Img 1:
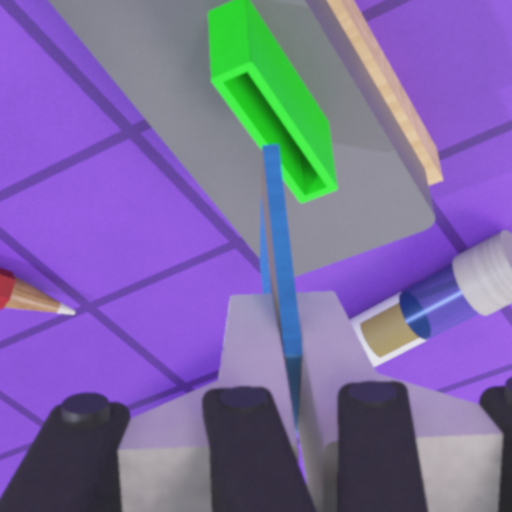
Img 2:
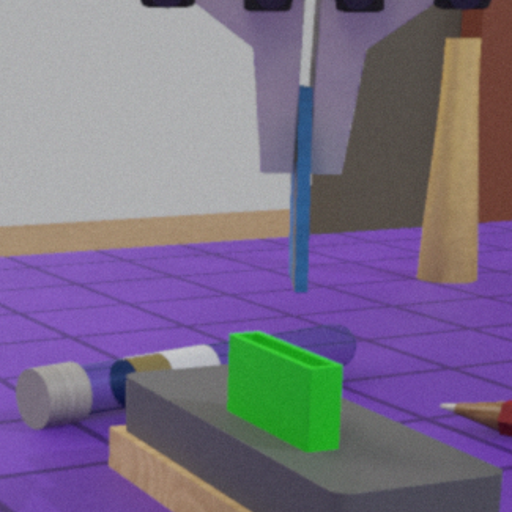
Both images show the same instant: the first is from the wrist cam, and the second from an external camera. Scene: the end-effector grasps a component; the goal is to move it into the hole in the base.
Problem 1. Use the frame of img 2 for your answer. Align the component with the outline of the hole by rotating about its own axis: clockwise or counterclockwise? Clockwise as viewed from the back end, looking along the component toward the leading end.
counterclockwise
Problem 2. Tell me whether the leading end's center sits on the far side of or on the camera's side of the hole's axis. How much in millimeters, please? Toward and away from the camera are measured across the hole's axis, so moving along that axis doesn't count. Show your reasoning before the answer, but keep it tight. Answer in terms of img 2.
Img 2: leading end at [297, 282], hole at [283, 349]
Img 1: leading end at [268, 205], hole at [277, 137]
Let g be the gap along the axis, d the offset away from img 2's camera, and s the offset to the right in img 2
s ≈ 1.9 mm
In img 2 it looks 11.2 mm out along the axis: 0.98 g + 0.22 d = 11.2
In img 1 it looks 8.9 mm out along the axis: 0.7 g + 0.7 d - 0.1 s = 8.9
Solving: g = 11.0 mm, d = 2.0 mm
=> far side, 2.0 mm
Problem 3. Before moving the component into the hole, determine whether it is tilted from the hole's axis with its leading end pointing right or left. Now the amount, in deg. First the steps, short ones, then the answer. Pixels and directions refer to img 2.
Leading end at [297, 282]
30 mm back along its center line: [301, 98]
If it were straight, that would be at [305, 98]
The difference has a component of 3.9 px left
At about 6.27 px/mm, that's 3.9 / 6.27 = 0.6 mm
Its back end leans asin(0.6 / 30) = 1° that way, so its leading end points right
=> right, 1°
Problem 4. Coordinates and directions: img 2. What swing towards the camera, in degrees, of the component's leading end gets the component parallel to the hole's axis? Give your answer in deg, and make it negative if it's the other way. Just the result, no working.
-2
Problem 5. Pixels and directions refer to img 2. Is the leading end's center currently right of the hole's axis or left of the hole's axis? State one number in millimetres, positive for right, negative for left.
1.9
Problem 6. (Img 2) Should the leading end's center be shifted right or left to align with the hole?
left
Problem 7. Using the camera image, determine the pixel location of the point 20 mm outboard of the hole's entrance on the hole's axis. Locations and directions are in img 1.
[288, 247]
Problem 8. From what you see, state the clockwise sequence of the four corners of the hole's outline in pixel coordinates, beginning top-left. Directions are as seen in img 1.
[222, 81], [247, 71], [327, 187], [304, 196]
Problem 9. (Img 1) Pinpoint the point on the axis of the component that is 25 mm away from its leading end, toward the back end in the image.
[285, 361]
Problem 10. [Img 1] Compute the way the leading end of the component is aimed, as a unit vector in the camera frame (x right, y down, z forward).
[-0.06, -0.80, 0.59]
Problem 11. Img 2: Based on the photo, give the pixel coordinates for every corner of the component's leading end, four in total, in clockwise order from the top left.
[288, 272], [300, 272], [307, 293], [294, 293]
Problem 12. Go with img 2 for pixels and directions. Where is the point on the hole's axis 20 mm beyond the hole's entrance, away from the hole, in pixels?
[288, 230]
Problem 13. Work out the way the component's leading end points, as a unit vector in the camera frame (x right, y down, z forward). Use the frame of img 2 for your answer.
[0.01, 0.98, 0.22]
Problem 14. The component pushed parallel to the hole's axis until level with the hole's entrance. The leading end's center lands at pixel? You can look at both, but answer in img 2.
[294, 347]
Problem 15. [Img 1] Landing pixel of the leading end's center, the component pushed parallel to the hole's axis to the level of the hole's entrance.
[263, 146]
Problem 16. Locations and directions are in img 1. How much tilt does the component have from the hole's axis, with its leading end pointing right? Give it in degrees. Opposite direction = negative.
-1
